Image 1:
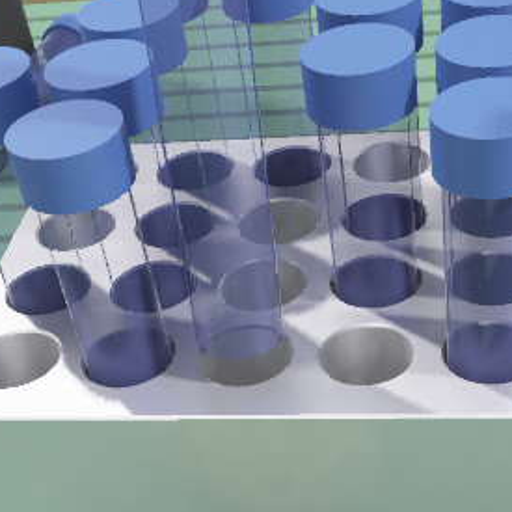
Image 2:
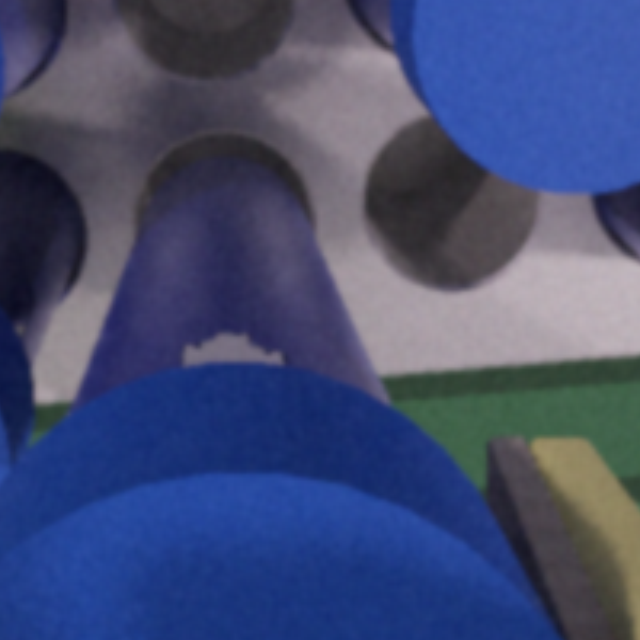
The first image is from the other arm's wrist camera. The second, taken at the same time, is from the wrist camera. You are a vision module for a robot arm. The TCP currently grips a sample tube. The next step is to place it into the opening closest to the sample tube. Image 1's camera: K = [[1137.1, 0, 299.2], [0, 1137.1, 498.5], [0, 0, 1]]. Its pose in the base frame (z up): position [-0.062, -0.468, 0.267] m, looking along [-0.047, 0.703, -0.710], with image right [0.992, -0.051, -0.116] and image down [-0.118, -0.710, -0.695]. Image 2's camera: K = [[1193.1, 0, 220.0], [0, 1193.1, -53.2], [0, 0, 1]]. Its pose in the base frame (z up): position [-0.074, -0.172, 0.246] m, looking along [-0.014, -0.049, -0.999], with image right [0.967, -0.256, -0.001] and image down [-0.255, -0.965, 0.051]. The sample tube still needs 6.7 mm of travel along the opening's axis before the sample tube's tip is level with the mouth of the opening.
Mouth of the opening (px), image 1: [245, 354]
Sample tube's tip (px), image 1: [240, 337]
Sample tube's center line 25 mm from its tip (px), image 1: [228, 254]
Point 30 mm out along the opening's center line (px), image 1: [227, 263]
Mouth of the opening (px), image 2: [224, 220]
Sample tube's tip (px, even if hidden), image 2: [224, 241]
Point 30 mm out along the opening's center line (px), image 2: [224, 289]
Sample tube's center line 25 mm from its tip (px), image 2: [225, 280]
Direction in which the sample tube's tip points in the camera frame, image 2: [0.00, 0.06, 1.00]
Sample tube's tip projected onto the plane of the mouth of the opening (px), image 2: [224, 227]
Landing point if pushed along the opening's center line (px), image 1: [244, 357]
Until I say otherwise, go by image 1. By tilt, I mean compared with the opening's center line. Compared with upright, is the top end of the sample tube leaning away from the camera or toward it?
away
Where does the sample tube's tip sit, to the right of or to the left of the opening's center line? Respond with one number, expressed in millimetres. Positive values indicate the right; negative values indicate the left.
-0.4
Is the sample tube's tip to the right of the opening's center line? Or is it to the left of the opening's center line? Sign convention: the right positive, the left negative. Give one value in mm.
-0.4
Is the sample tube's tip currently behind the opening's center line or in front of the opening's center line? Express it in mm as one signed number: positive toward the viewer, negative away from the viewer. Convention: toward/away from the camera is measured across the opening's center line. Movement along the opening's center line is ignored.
1.0
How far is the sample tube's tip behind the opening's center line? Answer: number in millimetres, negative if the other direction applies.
-1.0
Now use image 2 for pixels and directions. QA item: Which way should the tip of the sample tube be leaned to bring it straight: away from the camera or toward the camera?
The tip should be leaned 6° toward the camera.
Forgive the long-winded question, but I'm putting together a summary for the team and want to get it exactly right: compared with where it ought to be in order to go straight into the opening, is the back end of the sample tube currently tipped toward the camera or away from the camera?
Toward
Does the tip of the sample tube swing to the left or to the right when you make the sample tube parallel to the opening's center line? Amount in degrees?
0°
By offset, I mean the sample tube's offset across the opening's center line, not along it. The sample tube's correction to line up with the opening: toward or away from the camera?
Toward
